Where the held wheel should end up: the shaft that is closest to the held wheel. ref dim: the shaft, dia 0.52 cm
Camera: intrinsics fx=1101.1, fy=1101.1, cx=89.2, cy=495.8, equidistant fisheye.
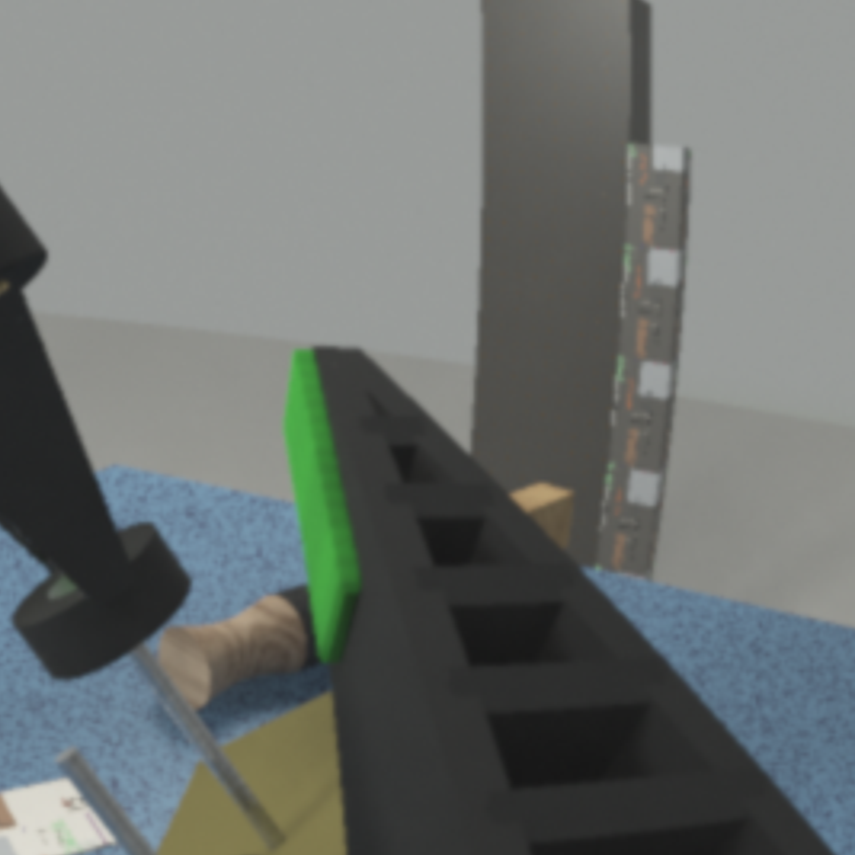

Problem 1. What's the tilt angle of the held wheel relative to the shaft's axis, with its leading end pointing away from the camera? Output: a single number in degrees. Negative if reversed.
6
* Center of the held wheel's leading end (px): (121, 628)
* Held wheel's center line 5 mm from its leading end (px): (109, 611)
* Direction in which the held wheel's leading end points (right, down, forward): [0.56, 0.81, 0.18]
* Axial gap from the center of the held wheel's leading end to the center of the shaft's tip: 6.0 mm
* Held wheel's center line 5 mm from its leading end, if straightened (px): (109, 611)
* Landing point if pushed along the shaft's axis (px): (135, 648)
